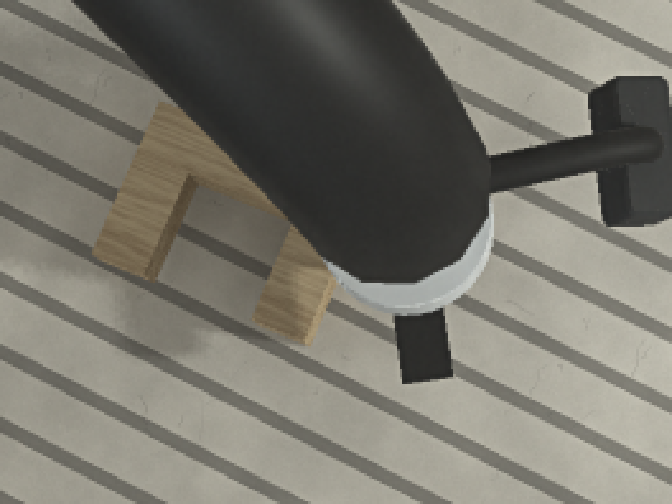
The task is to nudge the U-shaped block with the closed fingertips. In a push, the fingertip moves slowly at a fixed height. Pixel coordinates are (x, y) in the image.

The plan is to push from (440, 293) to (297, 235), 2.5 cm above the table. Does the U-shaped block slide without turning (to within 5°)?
Yes.
